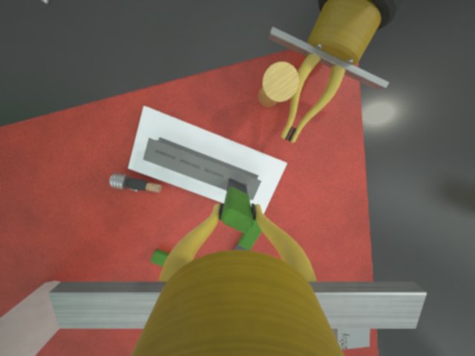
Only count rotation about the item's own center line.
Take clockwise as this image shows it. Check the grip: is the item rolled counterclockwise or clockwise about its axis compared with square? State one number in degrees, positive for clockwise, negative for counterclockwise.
+27
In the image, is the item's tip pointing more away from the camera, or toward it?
away
